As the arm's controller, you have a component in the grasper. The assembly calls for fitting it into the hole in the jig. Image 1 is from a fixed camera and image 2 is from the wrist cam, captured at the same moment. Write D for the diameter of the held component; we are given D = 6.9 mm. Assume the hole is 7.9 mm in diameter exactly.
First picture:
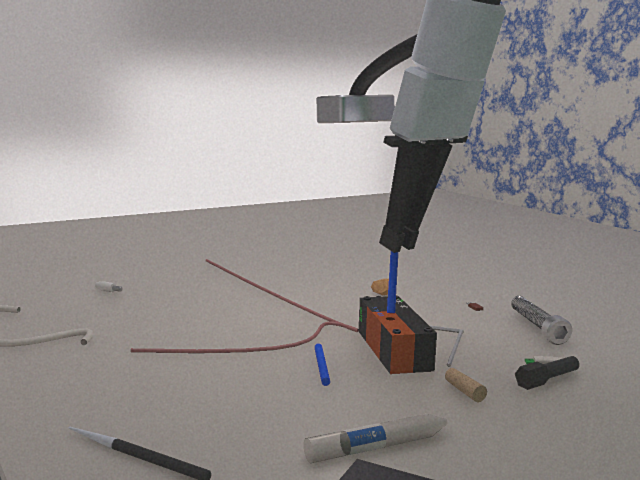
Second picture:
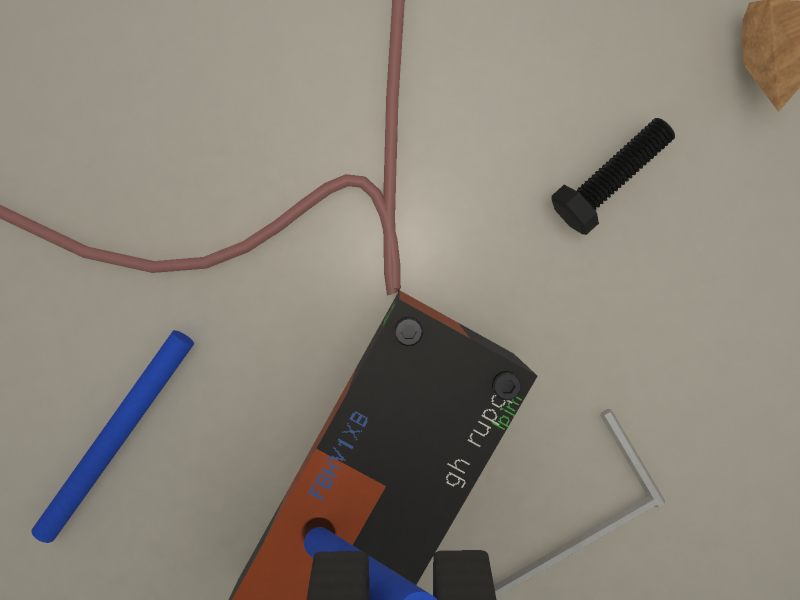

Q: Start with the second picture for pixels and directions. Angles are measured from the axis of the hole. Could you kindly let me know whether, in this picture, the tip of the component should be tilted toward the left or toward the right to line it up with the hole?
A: The tip should be tilted toward the right.
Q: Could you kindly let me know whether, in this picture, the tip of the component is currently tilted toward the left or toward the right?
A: The tip is tilted toward the left.
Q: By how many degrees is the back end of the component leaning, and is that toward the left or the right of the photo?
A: 13°, toward the right.
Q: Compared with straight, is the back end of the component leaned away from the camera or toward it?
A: Toward the camera
